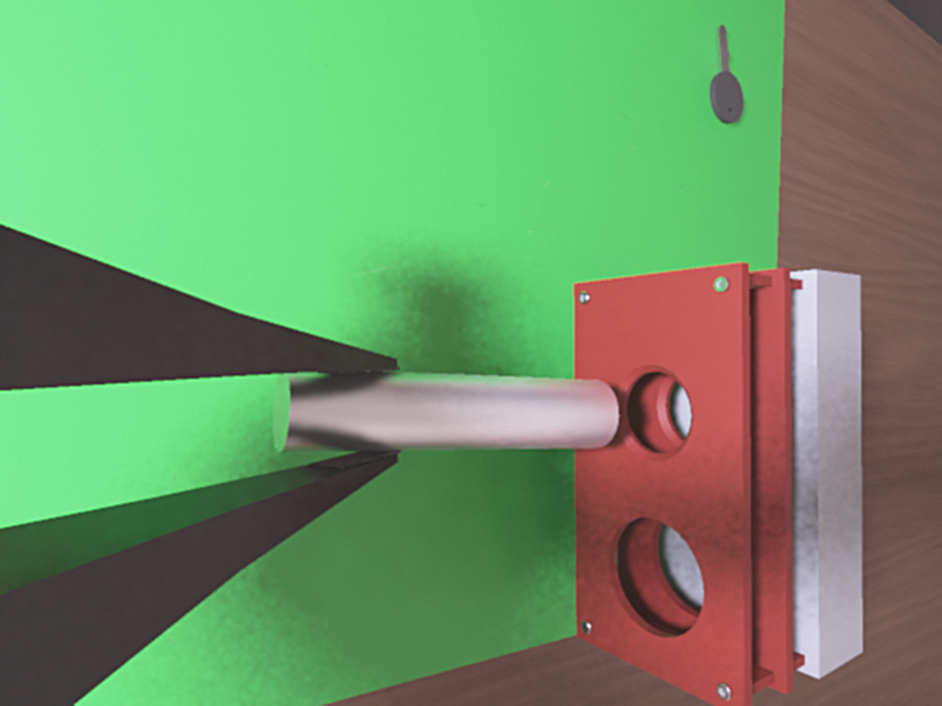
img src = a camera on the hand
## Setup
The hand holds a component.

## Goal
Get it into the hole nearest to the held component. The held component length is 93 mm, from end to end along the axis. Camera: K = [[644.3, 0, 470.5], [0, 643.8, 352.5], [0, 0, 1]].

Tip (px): [596, 413]
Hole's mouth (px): [651, 412]
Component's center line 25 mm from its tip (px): [525, 412]
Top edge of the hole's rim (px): [646, 371]
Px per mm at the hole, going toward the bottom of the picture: 3.3
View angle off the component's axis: 51.7°
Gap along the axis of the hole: 14 mm
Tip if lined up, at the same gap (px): [619, 415]
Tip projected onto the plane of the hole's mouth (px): [628, 410]
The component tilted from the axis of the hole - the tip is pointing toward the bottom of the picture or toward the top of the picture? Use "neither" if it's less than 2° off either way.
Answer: Down
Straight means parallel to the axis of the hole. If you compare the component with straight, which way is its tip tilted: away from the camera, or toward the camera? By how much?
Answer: Toward the camera, 8.1 degrees
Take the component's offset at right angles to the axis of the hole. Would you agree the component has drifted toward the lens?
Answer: No
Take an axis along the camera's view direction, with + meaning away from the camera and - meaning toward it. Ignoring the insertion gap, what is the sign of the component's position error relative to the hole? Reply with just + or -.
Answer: +
